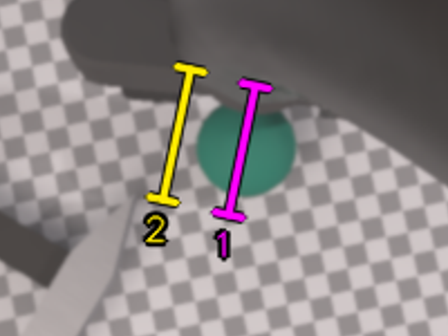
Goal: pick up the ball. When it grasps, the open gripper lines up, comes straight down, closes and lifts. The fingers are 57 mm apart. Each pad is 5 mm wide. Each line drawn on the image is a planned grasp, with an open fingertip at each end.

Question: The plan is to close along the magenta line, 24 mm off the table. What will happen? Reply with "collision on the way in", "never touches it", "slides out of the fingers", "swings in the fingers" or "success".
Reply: success
